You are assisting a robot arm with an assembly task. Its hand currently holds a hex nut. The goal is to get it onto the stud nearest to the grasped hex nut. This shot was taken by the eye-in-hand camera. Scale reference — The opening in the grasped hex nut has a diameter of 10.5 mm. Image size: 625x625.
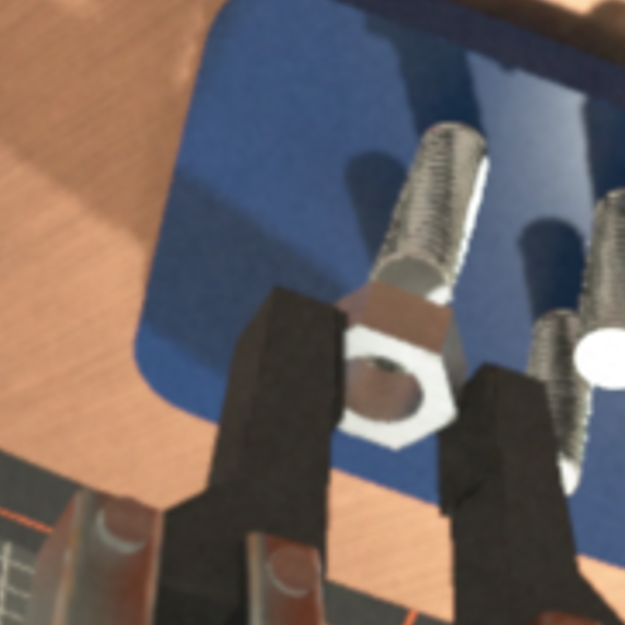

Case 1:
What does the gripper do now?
It's lined up and straight, so slide it straight on.
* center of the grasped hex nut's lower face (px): (394, 340)
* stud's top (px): (412, 285)
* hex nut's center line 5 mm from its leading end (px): (384, 369)
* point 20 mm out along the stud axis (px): (376, 397)
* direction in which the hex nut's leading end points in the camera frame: [0.22, -0.53, 0.82]
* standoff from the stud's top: 10.5 mm
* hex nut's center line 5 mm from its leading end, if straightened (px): (384, 368)
